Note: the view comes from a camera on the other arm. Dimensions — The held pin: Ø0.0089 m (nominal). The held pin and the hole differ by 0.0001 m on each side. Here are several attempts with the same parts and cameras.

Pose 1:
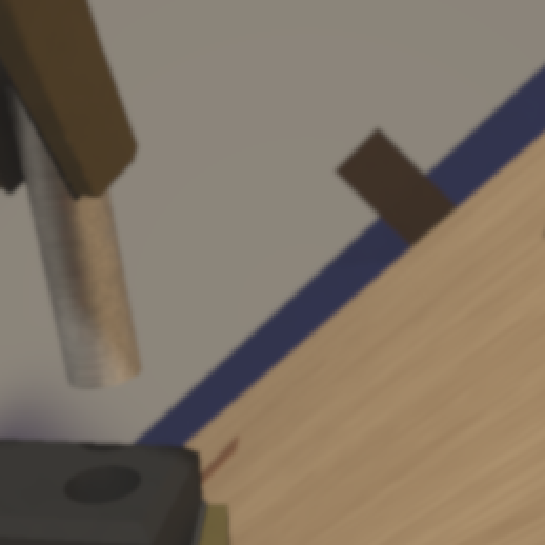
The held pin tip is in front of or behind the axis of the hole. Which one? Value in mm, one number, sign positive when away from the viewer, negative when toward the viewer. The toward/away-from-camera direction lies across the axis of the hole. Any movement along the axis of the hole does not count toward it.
+5
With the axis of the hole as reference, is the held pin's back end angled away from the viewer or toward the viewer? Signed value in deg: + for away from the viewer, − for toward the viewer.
+2
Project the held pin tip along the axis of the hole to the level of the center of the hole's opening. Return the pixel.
(114, 463)
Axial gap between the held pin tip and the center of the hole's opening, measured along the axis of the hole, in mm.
12 mm

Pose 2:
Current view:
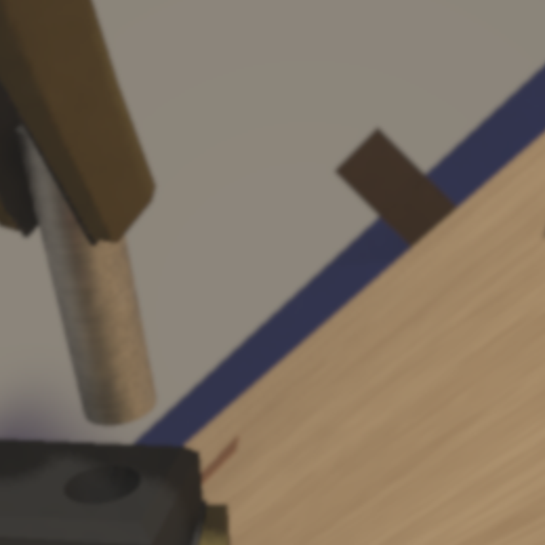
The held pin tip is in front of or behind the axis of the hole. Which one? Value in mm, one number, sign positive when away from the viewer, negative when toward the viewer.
+4
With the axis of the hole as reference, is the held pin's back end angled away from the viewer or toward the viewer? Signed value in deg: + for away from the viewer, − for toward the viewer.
-6
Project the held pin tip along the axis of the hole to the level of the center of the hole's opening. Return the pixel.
(126, 466)
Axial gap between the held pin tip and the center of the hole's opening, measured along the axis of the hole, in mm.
8 mm

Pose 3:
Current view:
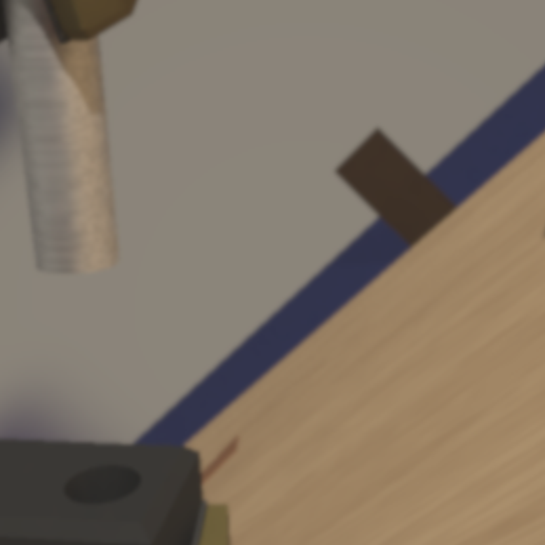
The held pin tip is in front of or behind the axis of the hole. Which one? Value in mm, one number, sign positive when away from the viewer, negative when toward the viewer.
0
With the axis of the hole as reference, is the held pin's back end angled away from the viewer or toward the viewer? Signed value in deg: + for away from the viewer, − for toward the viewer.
0
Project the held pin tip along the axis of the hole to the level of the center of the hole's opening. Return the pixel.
(102, 483)
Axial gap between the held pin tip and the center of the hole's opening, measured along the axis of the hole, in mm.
28 mm

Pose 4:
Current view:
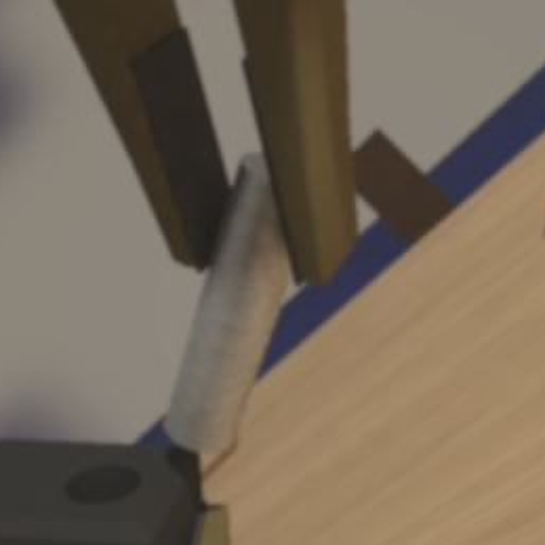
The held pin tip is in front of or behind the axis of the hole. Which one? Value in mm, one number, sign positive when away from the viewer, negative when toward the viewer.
+1
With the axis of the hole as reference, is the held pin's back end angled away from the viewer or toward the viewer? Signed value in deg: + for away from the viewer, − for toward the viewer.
-14
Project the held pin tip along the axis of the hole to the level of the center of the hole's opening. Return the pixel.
(202, 468)
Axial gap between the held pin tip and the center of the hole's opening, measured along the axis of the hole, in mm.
5 mm

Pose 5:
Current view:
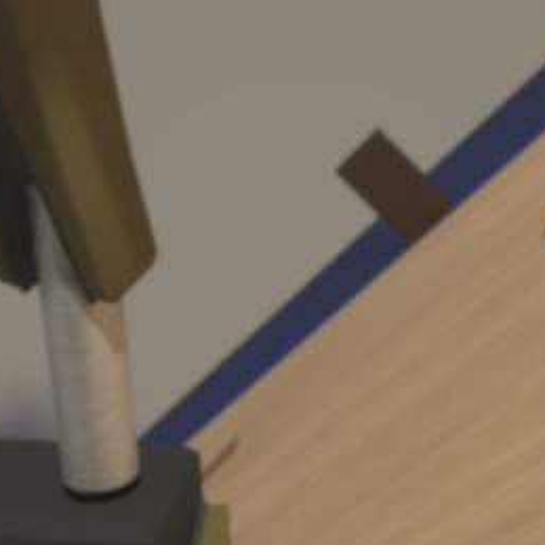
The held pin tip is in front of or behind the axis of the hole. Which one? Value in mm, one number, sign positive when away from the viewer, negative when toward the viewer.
0
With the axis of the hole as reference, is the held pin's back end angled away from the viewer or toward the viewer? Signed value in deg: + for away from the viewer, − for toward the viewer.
0
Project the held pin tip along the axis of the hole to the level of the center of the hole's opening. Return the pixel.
(102, 483)
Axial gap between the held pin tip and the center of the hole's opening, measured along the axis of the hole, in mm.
2 mm

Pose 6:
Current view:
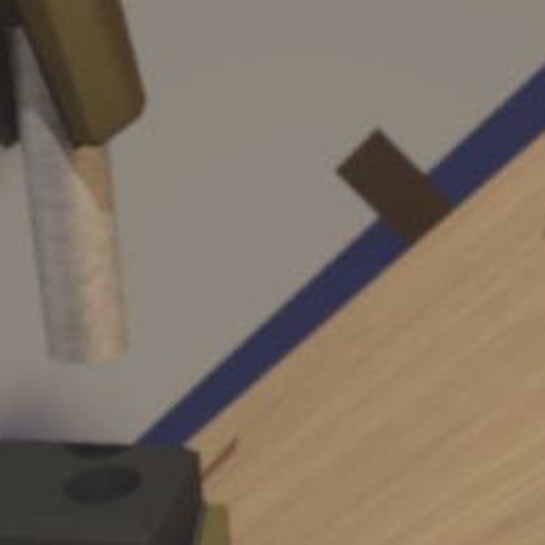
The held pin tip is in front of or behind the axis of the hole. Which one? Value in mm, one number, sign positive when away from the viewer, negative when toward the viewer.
0
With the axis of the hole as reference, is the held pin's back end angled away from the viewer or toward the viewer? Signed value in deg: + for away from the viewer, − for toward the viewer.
0
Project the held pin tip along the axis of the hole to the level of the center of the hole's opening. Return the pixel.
(103, 483)
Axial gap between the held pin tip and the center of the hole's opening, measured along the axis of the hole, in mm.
18 mm

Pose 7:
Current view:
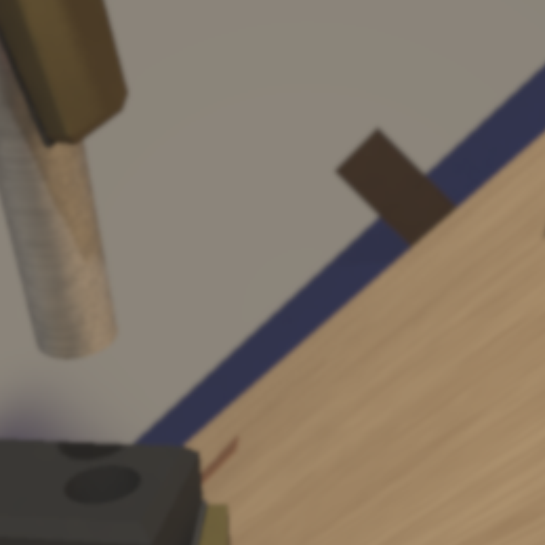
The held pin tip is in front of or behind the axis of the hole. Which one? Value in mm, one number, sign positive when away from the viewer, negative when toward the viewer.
-1
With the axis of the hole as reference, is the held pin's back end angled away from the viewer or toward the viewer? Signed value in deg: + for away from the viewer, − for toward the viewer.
-14
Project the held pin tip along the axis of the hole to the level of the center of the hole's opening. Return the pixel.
(95, 489)
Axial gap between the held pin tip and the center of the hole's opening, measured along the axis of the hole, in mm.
20 mm

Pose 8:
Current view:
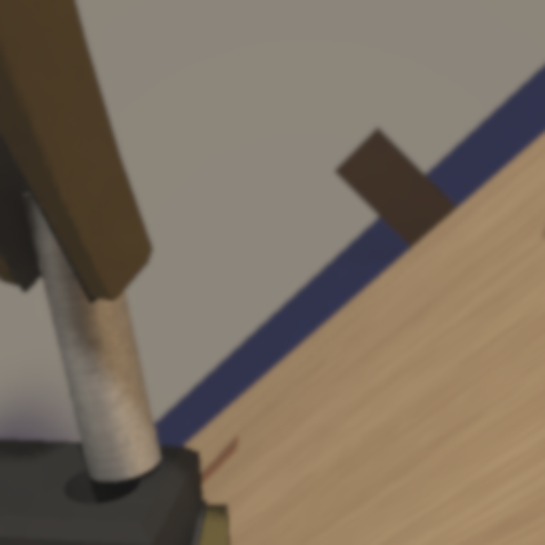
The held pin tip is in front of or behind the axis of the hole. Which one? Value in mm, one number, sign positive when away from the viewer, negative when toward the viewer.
+3
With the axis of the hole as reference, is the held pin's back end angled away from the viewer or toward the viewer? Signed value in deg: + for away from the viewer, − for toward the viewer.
+5
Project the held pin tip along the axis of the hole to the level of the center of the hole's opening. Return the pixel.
(125, 469)
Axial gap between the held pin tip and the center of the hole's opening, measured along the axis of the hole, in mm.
1 mm
